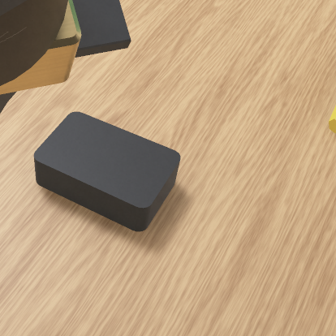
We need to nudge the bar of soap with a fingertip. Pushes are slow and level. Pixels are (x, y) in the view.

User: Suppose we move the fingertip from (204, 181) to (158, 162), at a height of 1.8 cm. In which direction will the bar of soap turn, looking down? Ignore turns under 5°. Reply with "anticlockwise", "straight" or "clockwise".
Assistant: anticlockwise
